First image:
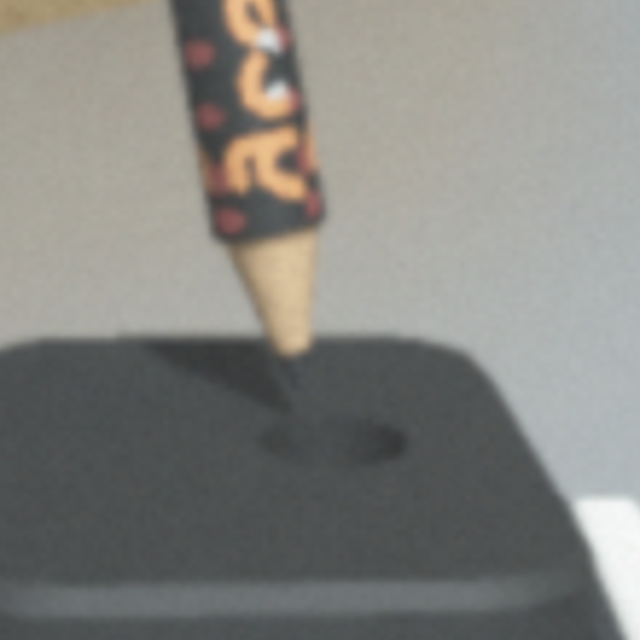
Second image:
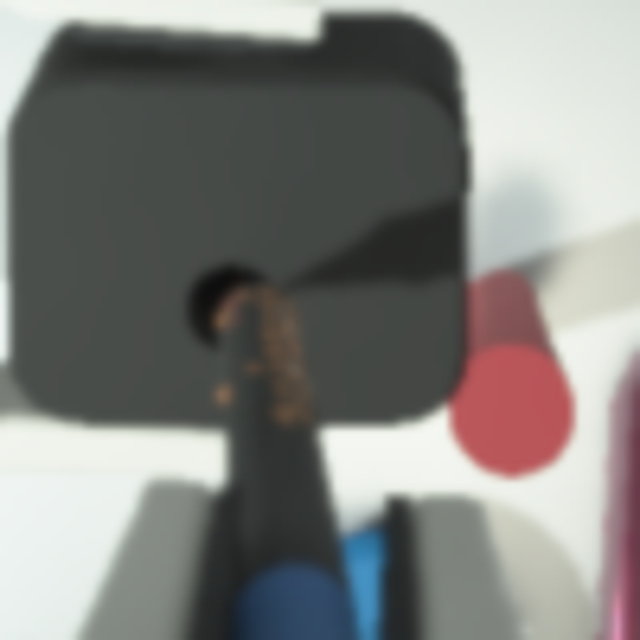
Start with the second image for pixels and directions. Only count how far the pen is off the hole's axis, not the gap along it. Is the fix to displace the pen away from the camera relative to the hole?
Yes
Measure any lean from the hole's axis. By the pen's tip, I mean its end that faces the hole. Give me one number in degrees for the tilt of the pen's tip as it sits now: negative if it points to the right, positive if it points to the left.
+3°
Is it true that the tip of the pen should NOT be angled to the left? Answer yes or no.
yes
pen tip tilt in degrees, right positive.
-3
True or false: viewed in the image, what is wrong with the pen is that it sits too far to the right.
True
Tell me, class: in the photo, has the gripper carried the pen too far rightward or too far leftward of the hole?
It has carried it too far rightward.
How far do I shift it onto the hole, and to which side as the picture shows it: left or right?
2.5 mm to the left
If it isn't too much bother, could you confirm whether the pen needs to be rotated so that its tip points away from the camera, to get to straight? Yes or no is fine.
No
